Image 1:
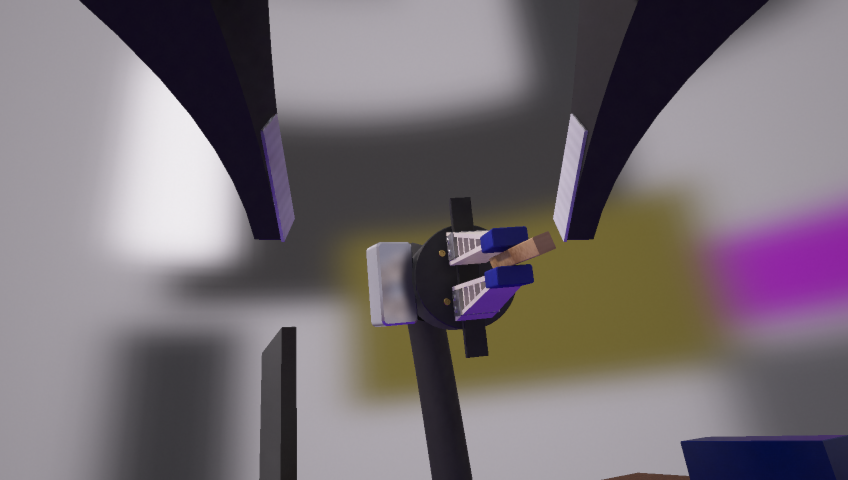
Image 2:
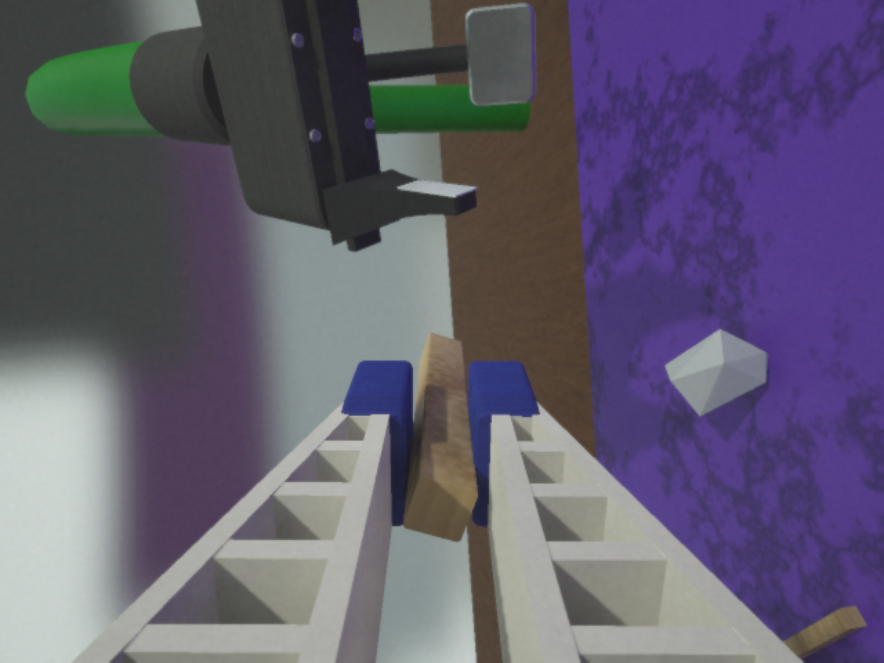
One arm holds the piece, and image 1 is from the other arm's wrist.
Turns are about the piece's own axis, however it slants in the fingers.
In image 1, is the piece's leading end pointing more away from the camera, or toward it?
Toward
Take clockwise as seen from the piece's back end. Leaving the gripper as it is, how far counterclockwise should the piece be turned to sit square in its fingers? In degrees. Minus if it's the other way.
17
